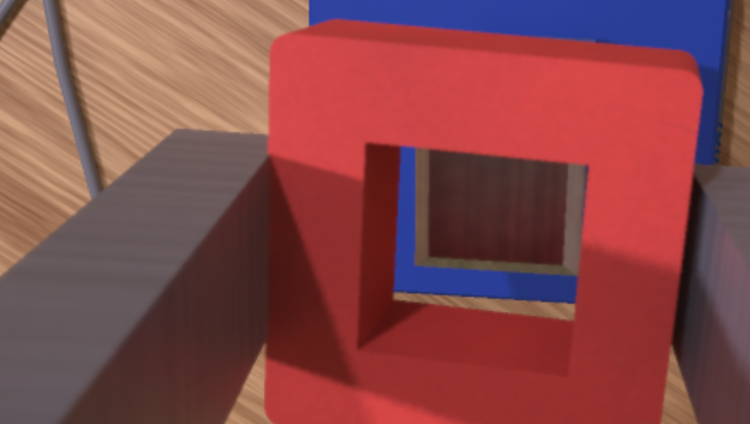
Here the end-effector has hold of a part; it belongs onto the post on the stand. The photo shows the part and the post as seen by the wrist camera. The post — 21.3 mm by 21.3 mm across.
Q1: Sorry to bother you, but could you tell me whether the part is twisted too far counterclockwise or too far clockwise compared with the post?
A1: Clockwise
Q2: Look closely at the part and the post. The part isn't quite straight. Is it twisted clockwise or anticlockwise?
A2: clockwise
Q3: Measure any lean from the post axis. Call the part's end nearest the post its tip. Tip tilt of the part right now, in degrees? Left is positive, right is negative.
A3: -3.2°
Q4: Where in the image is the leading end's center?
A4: [492, 219]
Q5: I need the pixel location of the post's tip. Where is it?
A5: [497, 196]
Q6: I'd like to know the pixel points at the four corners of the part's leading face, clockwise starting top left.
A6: [319, 17], [700, 51], [655, 409], [310, 366]
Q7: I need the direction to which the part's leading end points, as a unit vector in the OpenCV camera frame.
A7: [0.14, -0.28, 0.95]
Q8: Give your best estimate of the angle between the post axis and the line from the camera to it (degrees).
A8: 16.8
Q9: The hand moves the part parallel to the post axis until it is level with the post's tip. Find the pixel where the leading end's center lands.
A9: [500, 195]
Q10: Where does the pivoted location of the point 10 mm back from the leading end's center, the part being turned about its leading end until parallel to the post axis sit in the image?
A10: [483, 246]
